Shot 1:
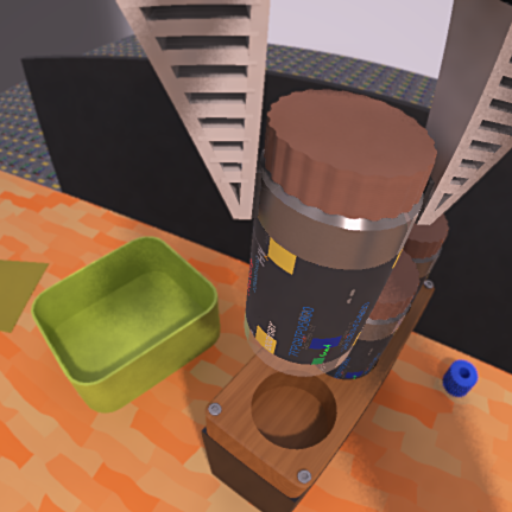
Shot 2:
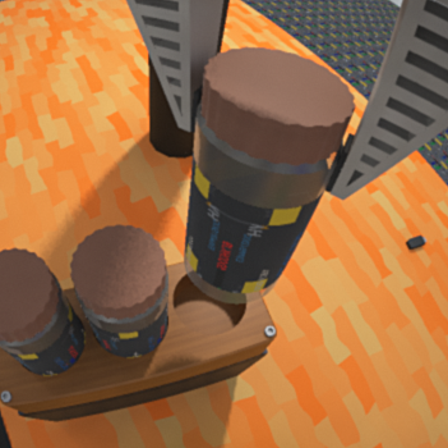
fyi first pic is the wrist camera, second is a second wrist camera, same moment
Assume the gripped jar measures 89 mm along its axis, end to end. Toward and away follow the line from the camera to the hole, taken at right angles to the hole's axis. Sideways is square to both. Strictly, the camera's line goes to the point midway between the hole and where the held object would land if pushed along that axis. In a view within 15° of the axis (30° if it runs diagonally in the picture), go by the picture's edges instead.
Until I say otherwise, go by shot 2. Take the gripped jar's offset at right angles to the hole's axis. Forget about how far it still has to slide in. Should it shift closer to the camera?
No

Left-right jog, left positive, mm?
5.5 mm
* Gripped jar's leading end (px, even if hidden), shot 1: (299, 328)
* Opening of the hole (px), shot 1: (294, 408)
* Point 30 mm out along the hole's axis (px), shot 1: (305, 383)
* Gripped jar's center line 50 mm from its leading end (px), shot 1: (325, 238)
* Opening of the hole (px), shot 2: (210, 299)
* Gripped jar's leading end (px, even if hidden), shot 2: (232, 260)
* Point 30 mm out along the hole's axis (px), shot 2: (216, 276)
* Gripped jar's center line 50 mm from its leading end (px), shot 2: (256, 180)
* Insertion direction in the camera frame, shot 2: [0.01, 0.61, 0.80]
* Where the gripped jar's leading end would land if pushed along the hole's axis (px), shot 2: (214, 315)
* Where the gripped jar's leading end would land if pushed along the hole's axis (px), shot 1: (279, 395)

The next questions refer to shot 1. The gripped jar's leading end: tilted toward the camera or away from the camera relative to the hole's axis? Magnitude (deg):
Away, 1°

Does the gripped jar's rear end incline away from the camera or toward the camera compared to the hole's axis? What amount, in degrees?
Toward, 1°

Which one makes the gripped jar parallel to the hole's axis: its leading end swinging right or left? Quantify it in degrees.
Right, 1°

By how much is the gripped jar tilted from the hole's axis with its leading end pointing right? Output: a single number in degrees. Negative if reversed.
-1

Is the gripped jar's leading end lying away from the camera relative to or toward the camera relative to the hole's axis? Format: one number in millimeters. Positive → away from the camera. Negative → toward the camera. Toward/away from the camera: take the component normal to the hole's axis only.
4.1

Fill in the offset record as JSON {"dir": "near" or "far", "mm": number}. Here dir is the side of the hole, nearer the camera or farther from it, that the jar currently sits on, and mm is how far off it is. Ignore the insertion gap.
{"dir": "far", "mm": 4.1}
